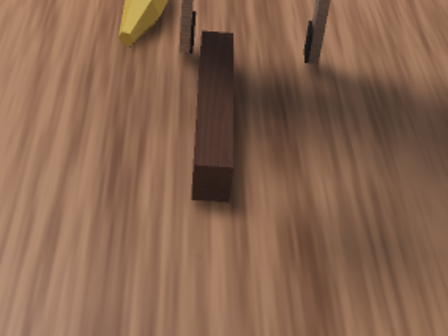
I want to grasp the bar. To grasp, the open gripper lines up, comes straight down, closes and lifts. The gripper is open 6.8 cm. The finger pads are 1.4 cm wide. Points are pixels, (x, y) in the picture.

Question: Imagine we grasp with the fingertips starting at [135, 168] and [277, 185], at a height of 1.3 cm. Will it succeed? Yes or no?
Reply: Yes
